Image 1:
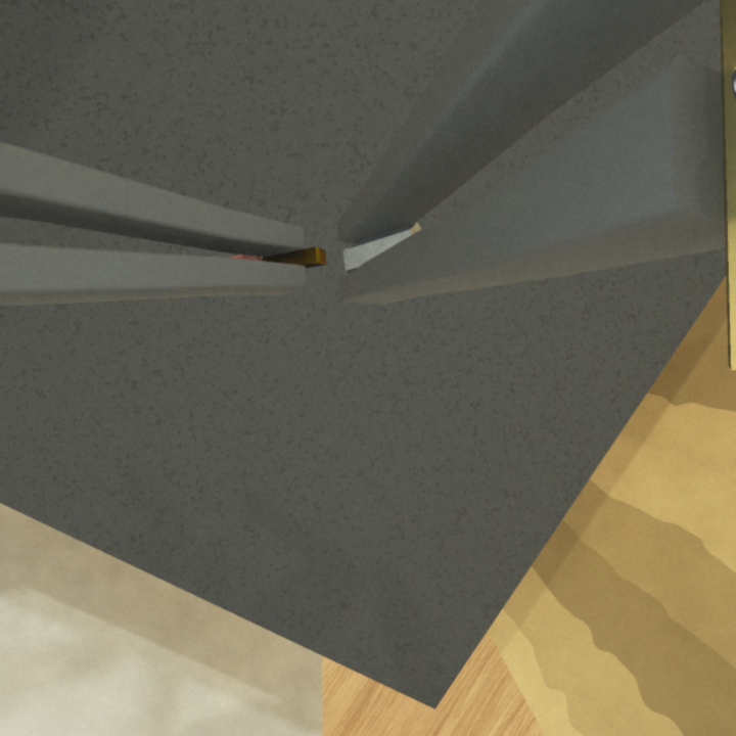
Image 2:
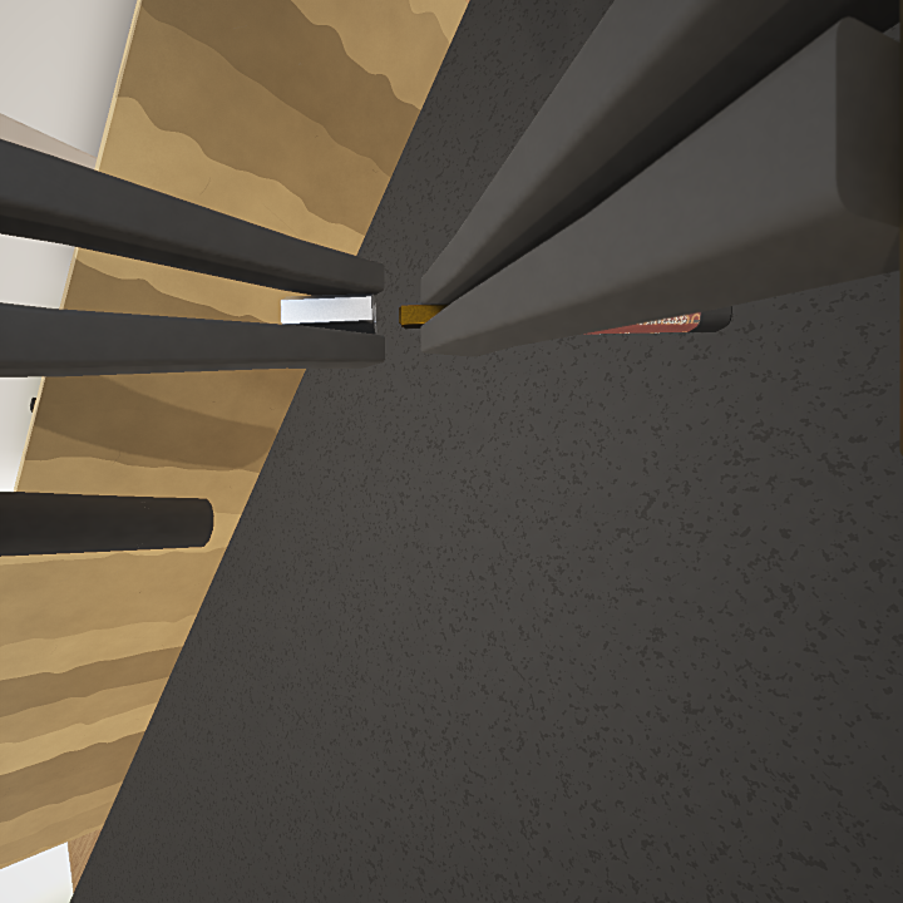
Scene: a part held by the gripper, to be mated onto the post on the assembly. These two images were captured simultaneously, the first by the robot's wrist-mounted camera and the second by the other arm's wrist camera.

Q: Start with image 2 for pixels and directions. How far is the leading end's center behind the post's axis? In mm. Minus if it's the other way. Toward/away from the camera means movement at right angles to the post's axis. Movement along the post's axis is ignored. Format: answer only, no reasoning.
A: 7.7

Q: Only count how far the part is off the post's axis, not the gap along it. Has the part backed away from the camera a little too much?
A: Yes

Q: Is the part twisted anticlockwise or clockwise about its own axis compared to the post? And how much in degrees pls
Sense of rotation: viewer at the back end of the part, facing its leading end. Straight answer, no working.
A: clockwise, 27°

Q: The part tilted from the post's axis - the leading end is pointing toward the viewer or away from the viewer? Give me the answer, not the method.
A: away
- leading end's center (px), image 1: (354, 262)
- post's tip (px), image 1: (322, 255)
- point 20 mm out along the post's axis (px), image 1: (366, 247)
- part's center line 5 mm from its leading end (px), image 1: (364, 260)
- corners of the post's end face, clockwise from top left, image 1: (318, 247), (326, 250), (326, 263), (319, 260)
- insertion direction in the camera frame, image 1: [-0.88, 0.02, 0.48]
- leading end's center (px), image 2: (374, 314)
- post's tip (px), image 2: (400, 317)
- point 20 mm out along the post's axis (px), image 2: (341, 318)
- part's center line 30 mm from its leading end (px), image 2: (287, 318)
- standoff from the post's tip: 10.4 mm
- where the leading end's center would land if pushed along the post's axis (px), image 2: (404, 314)
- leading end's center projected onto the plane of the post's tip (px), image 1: (332, 266)
